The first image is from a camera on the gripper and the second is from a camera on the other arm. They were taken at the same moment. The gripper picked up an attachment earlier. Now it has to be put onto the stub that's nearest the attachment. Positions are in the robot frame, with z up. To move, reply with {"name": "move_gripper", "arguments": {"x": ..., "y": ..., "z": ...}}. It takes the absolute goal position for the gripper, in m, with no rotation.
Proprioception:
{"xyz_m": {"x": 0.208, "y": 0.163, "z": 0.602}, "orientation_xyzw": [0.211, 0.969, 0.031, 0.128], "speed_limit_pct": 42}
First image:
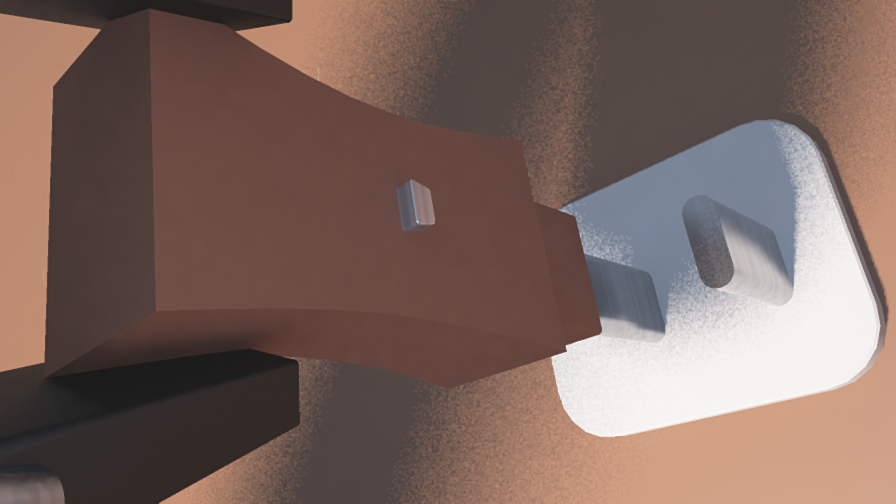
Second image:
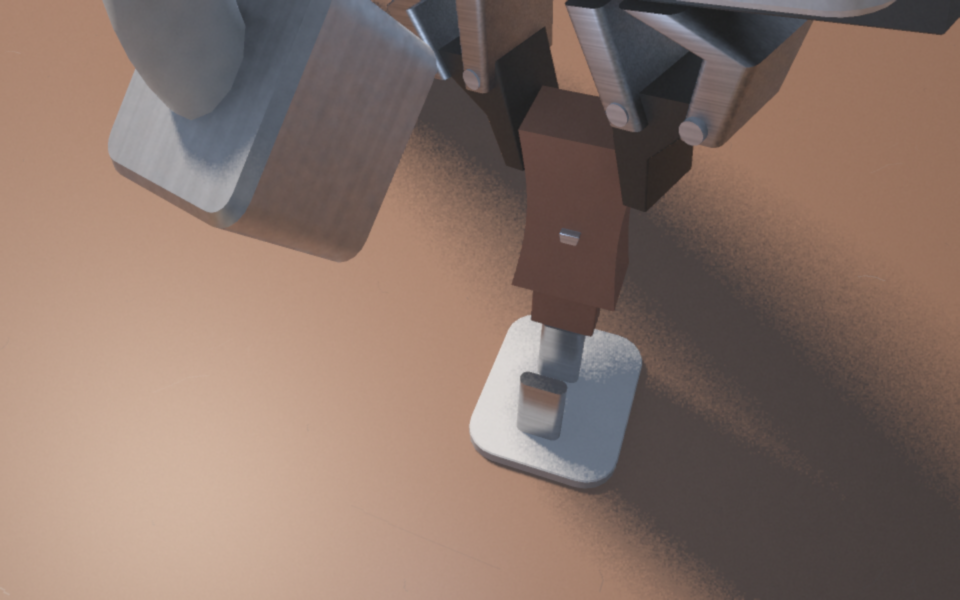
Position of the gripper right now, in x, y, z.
{"x": 0.208, "y": 0.163, "z": 0.602}

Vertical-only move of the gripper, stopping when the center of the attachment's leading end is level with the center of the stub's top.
{"name": "move_gripper", "arguments": {"x": 0.208, "y": 0.163, "z": 0.597}}
